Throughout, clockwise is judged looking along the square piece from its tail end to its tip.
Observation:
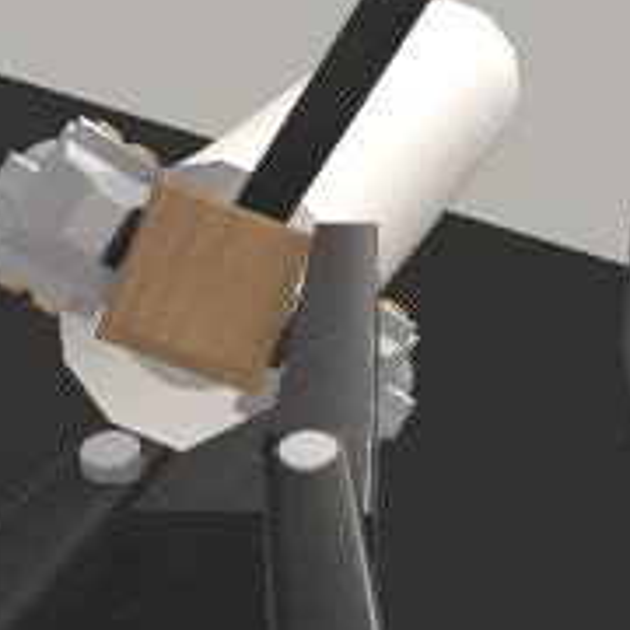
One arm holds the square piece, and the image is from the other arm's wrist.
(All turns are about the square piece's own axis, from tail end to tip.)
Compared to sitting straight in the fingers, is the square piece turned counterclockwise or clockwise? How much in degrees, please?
Clockwise, 11 deg
